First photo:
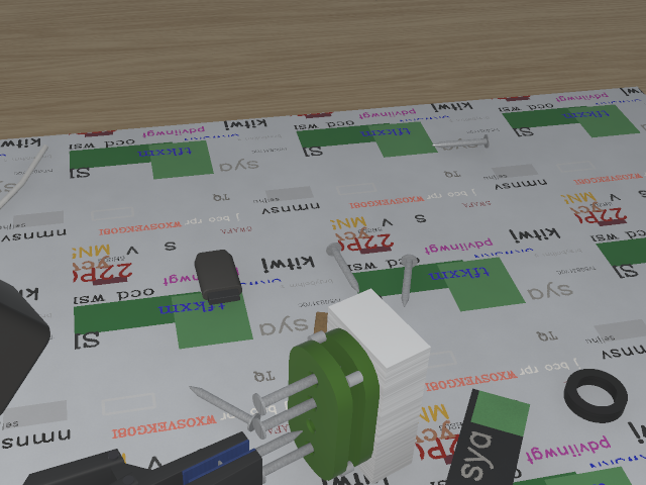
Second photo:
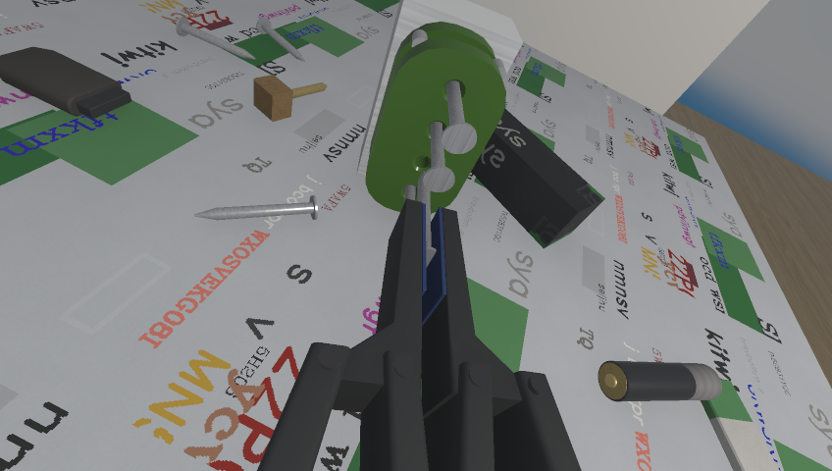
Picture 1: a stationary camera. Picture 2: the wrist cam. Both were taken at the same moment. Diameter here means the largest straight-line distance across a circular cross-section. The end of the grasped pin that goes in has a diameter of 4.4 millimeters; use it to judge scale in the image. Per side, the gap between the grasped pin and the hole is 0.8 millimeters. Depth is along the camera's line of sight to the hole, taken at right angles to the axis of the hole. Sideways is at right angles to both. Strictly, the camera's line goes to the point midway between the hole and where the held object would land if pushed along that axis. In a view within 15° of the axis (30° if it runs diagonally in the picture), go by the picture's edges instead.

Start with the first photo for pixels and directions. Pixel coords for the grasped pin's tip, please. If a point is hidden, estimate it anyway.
x=302, y=430

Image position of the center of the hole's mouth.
x=310, y=426

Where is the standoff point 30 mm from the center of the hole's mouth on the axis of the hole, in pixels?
x=252, y=454

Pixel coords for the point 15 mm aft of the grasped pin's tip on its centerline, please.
x=273, y=445

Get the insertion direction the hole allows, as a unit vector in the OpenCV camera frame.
[0.83, -0.32, 0.45]

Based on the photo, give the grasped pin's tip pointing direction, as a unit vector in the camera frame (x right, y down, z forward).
[0.83, -0.32, 0.45]

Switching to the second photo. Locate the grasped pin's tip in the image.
x=423, y=171

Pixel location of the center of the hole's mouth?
x=422, y=163

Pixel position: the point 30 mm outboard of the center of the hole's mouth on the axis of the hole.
x=422, y=220

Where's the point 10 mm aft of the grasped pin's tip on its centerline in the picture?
x=423, y=189

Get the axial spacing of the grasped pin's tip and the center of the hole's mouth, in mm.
4.9

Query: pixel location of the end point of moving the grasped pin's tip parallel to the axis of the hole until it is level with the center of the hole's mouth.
x=423, y=163

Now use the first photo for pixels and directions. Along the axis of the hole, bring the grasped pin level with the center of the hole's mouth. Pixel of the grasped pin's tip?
x=311, y=426

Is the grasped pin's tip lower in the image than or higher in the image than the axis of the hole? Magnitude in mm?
0.2 mm lower

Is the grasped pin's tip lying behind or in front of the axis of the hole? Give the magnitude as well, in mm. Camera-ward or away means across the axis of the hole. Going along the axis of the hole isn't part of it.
0.6 mm in front
